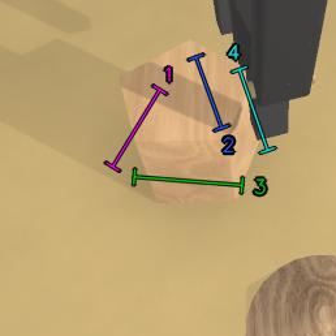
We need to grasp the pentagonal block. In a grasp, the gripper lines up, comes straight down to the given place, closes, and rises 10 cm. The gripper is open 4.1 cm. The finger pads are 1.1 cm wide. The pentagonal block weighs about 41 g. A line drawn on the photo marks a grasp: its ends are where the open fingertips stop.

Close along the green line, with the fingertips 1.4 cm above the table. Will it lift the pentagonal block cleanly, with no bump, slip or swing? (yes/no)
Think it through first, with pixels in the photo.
Open fingertips: [134, 176] and [242, 185]
Way in: clear.
The fingers overlap it by 2.9 cm from their tips.
Width at the pads: 3.4 cm
Once gripped, the pads press on it about 20° from head-on.
Weight: about 41 g
Center of mass: [193, 127], 2.0 cm horizontally from the middle of where it's gripped
The pads can hold that.
Answer: yes
